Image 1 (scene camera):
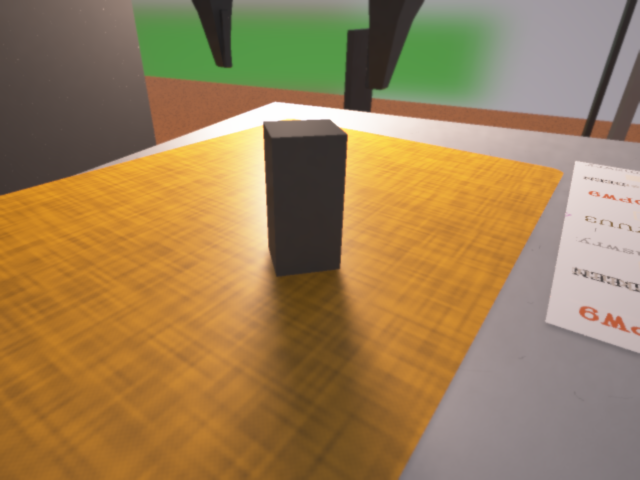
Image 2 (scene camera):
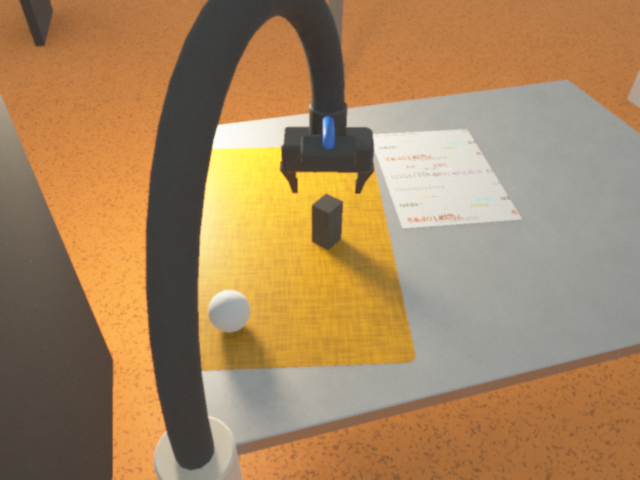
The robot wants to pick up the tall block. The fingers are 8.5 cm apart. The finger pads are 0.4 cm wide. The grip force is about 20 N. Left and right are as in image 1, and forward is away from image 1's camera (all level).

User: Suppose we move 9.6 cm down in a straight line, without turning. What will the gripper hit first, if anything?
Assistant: The tall block
